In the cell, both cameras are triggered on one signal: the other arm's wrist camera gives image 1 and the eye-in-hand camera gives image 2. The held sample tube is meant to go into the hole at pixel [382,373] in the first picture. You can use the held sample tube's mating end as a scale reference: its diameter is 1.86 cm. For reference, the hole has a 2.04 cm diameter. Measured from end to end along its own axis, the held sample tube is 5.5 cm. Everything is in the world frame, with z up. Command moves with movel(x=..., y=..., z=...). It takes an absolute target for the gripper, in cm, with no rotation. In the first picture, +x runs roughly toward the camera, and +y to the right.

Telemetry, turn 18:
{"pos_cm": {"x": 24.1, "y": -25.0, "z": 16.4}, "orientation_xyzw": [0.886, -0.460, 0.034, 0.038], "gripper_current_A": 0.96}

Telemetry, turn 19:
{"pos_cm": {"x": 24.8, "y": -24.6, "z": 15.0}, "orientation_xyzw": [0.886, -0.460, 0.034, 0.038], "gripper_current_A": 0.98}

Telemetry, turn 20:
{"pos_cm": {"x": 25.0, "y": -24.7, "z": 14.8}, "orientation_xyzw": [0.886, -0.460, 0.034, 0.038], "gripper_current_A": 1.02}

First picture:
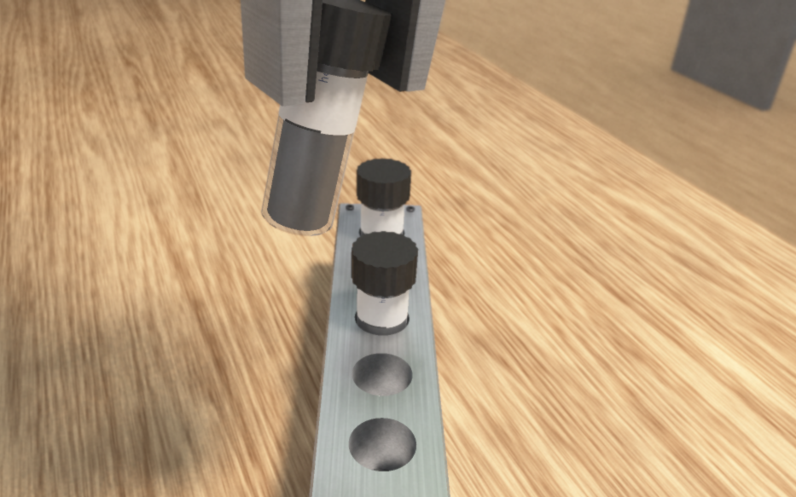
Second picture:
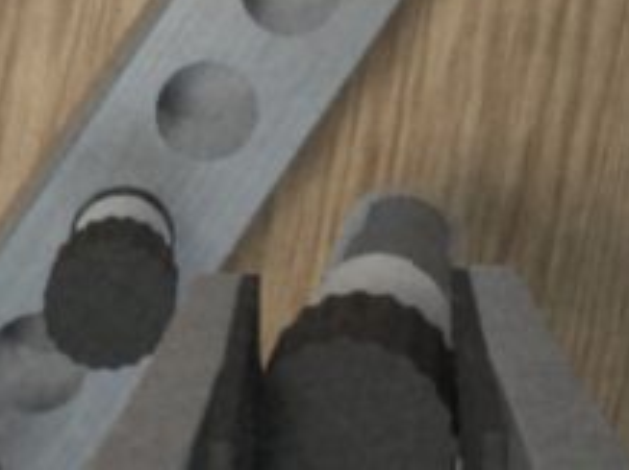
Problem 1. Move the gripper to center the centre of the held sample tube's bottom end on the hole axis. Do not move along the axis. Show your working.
Now at {"x": 25.0, "y": -24.7, "z": 14.8}
Move by {"x": -1.7, "y": 2.4, "z": 0.0}
x: 25.0 - 1.7 = 23.3
y: -24.7 + 2.4 = -22.3
z: 14.8 + 0.0 = 14.8
Answer: movel(x=23.3, y=-22.3, z=14.8)
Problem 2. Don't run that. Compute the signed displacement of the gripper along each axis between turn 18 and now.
{"x": 0.9, "y": 0.3, "z": -1.6}
